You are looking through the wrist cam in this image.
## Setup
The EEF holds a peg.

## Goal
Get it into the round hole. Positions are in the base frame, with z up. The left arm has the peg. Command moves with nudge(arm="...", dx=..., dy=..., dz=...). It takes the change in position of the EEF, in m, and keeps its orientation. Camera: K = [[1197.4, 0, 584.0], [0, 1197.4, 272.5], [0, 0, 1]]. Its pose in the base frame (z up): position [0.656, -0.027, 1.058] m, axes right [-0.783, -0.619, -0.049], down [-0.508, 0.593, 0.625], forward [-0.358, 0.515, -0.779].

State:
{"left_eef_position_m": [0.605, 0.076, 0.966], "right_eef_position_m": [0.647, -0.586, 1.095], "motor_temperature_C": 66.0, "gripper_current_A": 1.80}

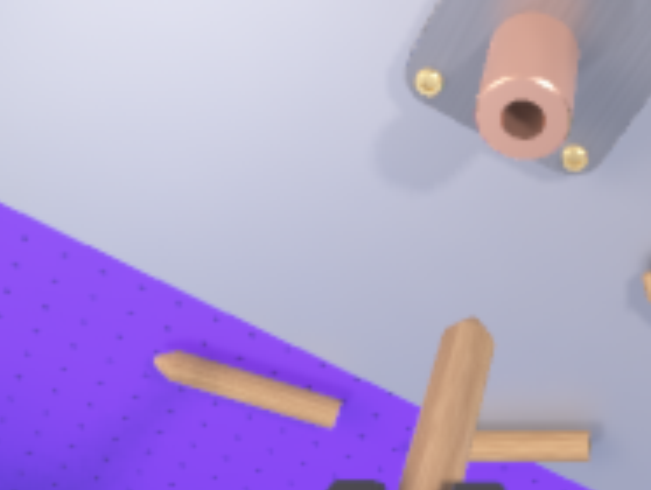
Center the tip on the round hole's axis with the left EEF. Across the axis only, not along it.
nudge(arm="left", dx=0.000, dy=-0.004, dz=0.000)
